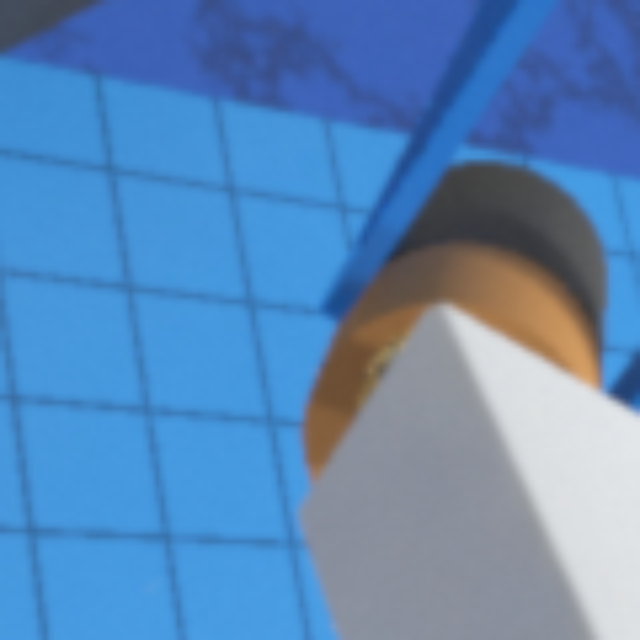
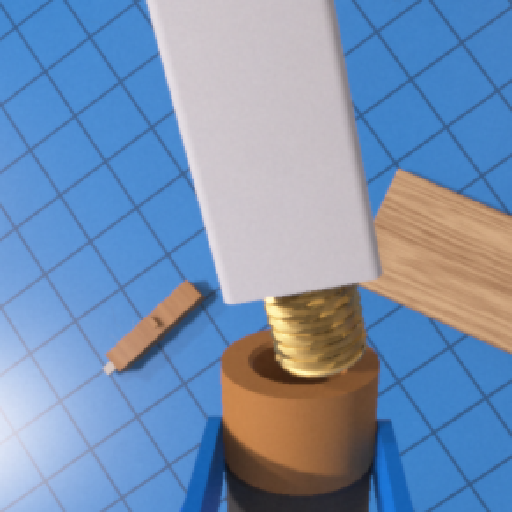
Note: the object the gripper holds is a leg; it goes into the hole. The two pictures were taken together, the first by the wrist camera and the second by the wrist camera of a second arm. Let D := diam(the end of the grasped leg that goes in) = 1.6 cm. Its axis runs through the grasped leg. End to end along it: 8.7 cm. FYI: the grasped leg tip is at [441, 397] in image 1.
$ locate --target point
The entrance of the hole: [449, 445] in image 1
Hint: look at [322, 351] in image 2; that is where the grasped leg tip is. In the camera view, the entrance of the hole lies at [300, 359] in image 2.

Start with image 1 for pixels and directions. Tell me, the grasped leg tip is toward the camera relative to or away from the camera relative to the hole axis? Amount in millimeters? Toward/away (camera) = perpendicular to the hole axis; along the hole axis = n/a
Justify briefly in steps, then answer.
Image 1: tip at [441, 397], hole at [449, 445]
Image 2: tip at [322, 351], hole at [300, 359]
Let g be the gap along the axis, d the offset away from image 1's camera, and s the offset to the right in image 1
s ≈ -1.8 mm
In image 1 it looks -4.2 mm out along the axis: 0.39 g + 0.92 d + 0.01 s = -4.2
In image 2 it looks 1.4 mm out along the axis: 0.89 g + 0.43 d - 0.15 s = 1.4
Solving: g = 4.4 mm, d = -6.4 mm
Final answer: toward, 6.4 mm

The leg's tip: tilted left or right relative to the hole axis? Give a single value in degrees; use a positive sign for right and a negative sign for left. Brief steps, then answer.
Tip at [441, 397]
30 mm back along its center line: [499, 528]
If it were straight, that would be at [407, 530]
The difference has a component of 88.2 px right
At about 12.27 px/mm, that's 88.2 / 12.27 = 7.2 mm
Its back end leans asin(7.2 / 30) = 14° that way, so its tip points left
Final answer: -14
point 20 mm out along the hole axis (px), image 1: [429, 530]
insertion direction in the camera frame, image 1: [0.01, -0.45, 0.89]
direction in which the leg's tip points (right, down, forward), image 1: [-0.24, -0.44, 0.87]
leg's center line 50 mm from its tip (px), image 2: [255, 40]
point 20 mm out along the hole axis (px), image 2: [301, 253]
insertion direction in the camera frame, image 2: [-0.01, 0.89, 0.46]
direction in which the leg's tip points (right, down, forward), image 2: [0.20, 0.80, 0.56]
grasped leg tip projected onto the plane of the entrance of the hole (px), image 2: [322, 373]
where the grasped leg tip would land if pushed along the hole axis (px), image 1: [445, 381]
